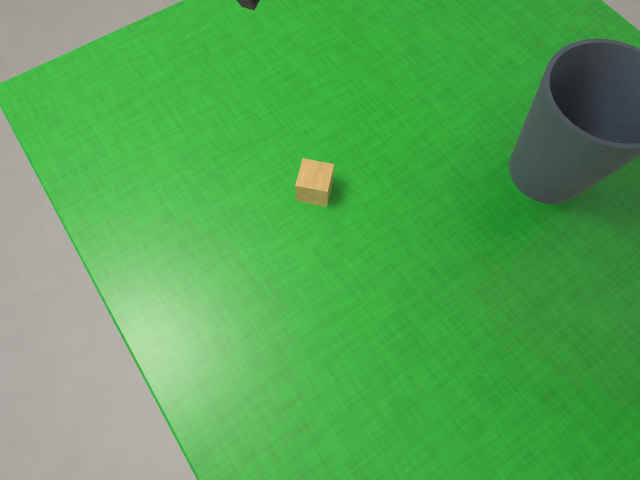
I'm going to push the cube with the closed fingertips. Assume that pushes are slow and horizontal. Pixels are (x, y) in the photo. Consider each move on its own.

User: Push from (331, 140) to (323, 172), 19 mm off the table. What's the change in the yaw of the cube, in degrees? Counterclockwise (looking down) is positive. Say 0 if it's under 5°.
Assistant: -19

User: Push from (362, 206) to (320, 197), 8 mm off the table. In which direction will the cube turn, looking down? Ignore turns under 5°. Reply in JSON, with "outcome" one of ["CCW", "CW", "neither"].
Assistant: {"outcome": "CW"}

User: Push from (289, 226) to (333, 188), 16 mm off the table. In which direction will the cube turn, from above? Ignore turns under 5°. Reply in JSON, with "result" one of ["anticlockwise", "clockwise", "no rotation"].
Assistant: {"result": "anticlockwise"}

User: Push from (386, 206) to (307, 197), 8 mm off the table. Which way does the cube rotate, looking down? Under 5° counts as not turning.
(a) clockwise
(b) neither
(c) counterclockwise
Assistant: a

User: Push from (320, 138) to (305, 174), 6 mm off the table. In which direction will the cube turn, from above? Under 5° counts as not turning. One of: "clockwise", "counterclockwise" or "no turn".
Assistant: counterclockwise

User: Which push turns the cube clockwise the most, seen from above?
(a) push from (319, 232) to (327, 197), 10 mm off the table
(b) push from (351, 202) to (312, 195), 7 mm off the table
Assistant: (b)

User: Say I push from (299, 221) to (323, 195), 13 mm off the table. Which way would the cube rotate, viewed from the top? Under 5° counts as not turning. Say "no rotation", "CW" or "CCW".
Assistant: CCW

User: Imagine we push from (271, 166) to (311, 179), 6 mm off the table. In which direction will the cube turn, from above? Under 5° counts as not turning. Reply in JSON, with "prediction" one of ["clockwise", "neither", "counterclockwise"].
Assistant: {"prediction": "clockwise"}

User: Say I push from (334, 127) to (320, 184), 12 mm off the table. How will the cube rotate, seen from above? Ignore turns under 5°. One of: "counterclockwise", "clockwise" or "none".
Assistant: clockwise
